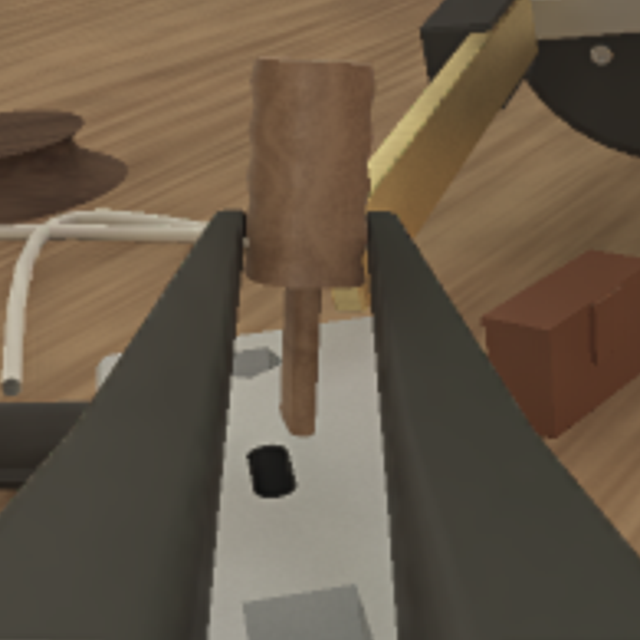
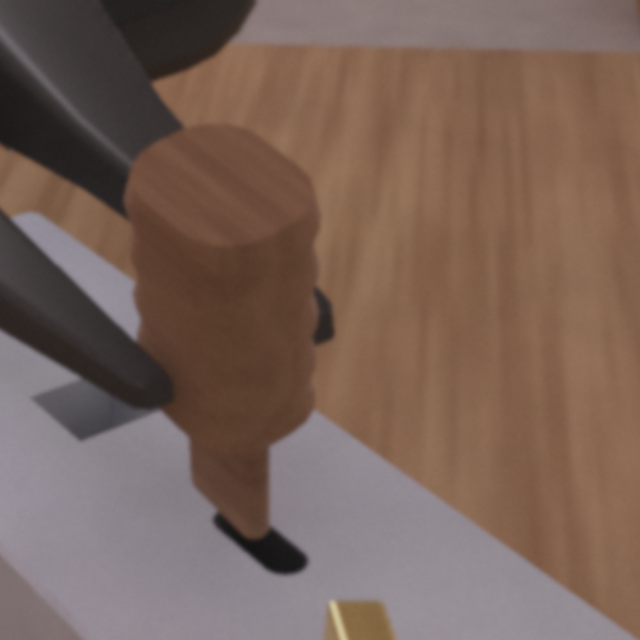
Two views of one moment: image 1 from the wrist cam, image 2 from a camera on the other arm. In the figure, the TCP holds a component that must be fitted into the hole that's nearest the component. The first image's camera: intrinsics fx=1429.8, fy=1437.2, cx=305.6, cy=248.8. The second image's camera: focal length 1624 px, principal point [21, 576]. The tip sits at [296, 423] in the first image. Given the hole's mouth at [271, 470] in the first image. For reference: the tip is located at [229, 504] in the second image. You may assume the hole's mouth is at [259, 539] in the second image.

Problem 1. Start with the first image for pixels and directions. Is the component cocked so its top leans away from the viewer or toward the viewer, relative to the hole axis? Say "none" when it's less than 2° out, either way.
Away
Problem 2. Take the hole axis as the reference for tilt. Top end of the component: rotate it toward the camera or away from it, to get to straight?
Toward
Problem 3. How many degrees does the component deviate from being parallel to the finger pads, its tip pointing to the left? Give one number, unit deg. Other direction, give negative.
2.2
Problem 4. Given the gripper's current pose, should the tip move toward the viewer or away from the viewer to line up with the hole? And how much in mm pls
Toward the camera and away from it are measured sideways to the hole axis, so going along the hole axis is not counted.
0 mm
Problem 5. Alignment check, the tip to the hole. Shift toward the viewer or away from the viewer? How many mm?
0 mm
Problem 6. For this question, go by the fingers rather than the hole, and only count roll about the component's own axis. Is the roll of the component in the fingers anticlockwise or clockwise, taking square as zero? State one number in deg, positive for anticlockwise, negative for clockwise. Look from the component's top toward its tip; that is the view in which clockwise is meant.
8.7
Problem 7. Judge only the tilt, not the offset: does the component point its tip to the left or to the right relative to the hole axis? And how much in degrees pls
Left, 9.2°
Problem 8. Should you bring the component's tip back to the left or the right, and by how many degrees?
The right, 9.2°
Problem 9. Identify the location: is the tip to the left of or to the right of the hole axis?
Right
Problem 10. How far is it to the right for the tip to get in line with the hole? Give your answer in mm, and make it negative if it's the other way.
-4
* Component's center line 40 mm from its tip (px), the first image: [309, 131]
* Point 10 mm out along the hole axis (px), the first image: [263, 405]
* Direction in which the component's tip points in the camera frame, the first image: [-0.04, 0.99, 0.15]
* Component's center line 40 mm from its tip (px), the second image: [222, 255]
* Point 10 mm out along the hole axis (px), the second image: [262, 474]
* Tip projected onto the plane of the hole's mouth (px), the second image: [228, 548]
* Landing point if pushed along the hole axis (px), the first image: [302, 468]
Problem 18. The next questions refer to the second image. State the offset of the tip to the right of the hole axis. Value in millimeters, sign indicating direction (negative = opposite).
-4
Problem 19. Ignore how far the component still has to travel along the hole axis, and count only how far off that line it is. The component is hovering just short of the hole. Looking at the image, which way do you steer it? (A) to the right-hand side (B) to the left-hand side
A
